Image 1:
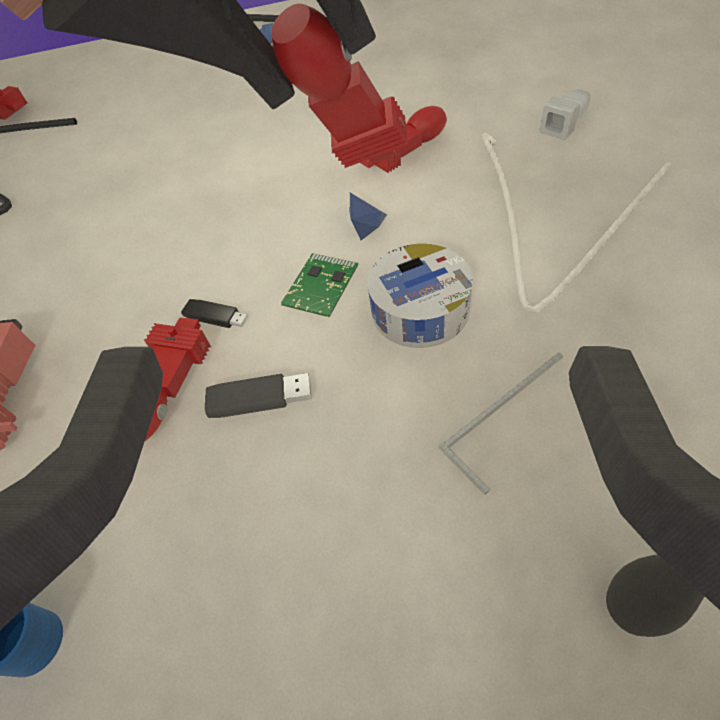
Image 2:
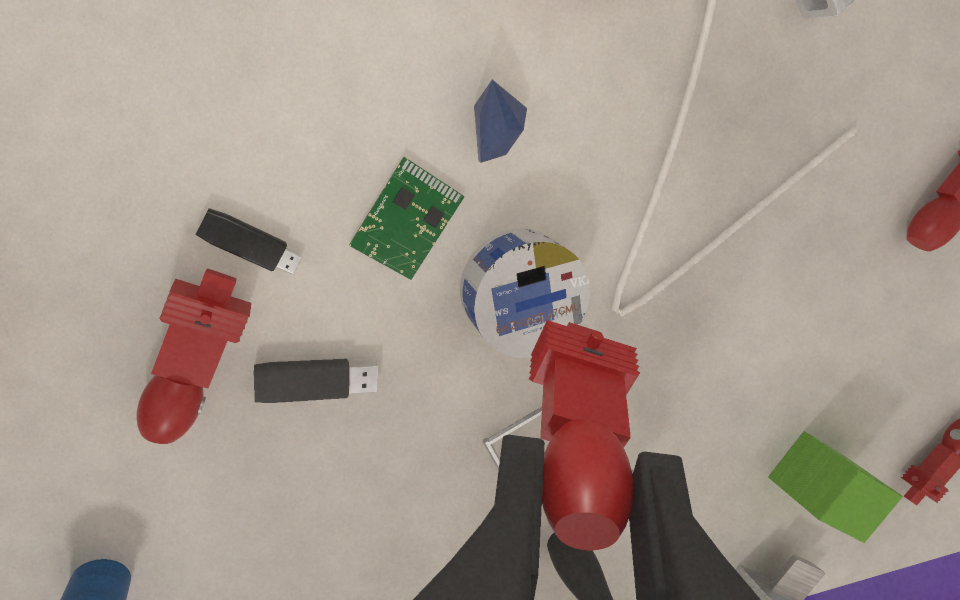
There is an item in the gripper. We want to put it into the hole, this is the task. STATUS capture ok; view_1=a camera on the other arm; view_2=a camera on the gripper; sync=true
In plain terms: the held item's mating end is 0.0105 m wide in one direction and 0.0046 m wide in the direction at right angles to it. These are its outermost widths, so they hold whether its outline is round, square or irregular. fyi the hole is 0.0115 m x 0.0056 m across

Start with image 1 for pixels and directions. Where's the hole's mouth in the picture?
(410, 264)

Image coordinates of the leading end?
(383, 155)

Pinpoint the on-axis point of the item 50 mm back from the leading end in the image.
(319, 65)

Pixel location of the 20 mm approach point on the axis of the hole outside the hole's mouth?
(409, 233)

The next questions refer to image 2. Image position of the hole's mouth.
(531, 276)

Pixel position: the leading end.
(582, 332)

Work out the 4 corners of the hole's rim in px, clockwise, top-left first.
(517, 274), (544, 266), (545, 279), (519, 287)

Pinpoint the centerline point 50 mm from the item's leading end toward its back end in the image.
(585, 466)

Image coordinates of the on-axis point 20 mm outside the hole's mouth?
(552, 294)

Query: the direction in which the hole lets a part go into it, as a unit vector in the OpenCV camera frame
[-0.30, -0.35, 0.89]

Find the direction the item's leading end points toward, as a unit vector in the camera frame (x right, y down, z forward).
[0.13, -0.57, 0.81]

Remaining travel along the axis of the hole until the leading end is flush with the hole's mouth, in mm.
59.9 mm

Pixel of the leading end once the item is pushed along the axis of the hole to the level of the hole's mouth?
(512, 270)

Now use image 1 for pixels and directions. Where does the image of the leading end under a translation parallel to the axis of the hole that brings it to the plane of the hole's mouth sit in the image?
(392, 264)

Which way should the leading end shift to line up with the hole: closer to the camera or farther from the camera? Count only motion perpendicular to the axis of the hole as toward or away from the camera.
Closer

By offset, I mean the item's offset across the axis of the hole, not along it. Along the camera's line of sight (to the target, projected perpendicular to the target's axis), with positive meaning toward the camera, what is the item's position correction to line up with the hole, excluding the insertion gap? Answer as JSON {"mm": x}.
{"mm": 1.5}

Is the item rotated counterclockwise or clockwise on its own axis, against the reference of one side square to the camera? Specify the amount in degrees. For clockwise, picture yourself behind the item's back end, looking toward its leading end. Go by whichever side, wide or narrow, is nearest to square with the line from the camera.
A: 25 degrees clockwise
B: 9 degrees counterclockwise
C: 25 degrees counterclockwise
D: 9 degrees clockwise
A

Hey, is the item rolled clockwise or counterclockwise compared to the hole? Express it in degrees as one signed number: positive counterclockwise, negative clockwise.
-25

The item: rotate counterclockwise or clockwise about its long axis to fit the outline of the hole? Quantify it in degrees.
Counterclockwise, 25 degrees

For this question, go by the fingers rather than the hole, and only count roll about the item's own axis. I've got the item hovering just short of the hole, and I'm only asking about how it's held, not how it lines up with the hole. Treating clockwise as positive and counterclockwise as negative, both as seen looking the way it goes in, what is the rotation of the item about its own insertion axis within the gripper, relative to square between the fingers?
14°

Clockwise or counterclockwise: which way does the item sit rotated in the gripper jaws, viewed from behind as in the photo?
Clockwise

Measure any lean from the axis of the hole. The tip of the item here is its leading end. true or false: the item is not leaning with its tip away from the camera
false

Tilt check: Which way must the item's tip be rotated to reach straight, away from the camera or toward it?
The tip must be rotated 20° toward the camera.

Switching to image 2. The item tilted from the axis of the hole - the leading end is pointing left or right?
Right

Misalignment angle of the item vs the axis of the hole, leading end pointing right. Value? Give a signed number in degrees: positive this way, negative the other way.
24
